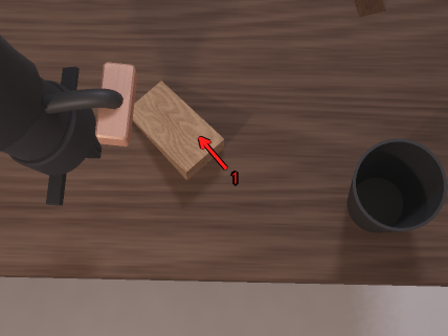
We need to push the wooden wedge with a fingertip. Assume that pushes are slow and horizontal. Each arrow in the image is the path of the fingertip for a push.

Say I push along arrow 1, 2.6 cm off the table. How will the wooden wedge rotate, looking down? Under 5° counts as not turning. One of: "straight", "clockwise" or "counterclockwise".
counterclockwise
